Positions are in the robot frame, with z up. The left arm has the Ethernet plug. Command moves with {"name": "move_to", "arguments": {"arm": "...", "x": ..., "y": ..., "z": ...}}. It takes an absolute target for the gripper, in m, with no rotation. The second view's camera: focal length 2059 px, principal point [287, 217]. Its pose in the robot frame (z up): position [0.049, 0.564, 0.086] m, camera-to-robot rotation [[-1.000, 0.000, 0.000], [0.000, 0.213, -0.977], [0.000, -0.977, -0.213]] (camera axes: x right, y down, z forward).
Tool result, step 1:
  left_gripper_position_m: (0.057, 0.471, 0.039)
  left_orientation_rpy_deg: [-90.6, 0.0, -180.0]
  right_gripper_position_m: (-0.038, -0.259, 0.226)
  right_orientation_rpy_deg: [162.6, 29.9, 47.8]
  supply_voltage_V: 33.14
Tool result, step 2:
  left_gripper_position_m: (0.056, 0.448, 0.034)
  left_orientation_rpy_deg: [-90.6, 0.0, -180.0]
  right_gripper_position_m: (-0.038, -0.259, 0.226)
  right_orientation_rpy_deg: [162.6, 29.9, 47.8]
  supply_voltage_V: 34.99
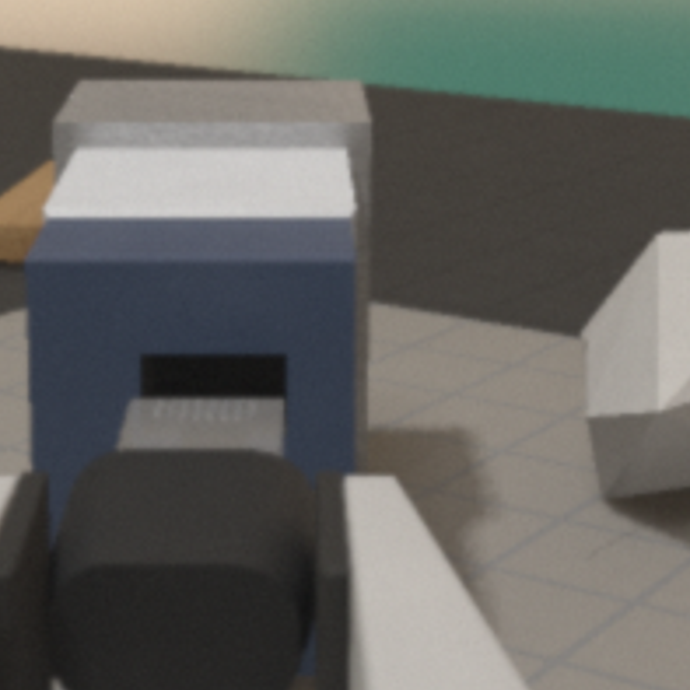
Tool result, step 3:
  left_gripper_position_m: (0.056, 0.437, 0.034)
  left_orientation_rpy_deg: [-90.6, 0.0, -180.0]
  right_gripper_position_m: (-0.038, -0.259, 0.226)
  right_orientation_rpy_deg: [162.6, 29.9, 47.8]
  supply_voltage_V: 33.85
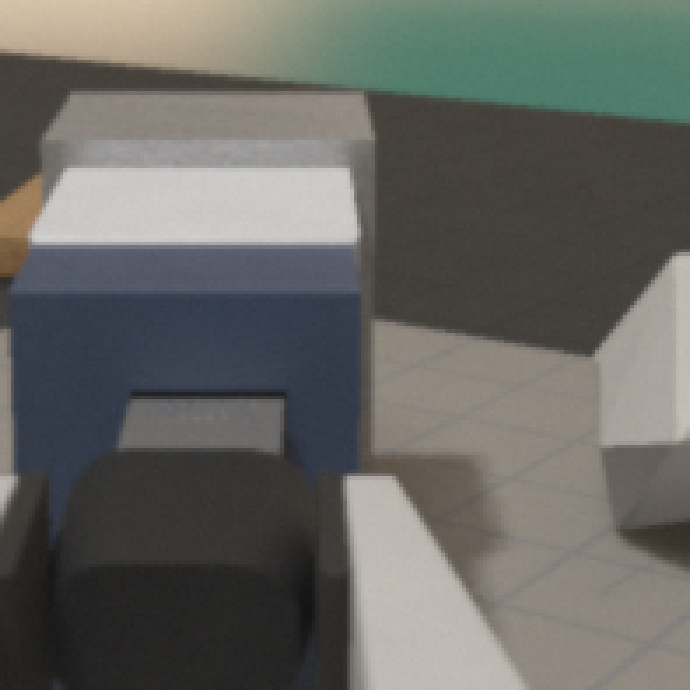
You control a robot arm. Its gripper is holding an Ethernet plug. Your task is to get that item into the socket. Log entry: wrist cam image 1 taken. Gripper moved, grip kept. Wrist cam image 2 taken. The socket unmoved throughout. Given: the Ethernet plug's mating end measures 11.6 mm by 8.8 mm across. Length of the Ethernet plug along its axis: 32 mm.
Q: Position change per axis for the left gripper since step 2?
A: (0.000, -0.011, 0.000)

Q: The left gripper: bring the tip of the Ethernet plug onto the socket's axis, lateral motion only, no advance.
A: {"name": "move_to", "arguments": {"arm": "left", "x": 0.056, "y": 0.437, "z": 0.034}}
